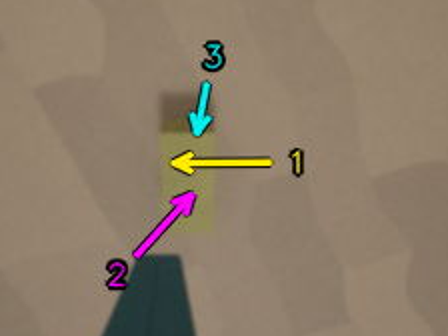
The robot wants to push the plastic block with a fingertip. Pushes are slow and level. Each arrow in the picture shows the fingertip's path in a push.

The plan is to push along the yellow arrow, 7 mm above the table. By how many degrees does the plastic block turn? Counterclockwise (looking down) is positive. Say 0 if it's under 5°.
41
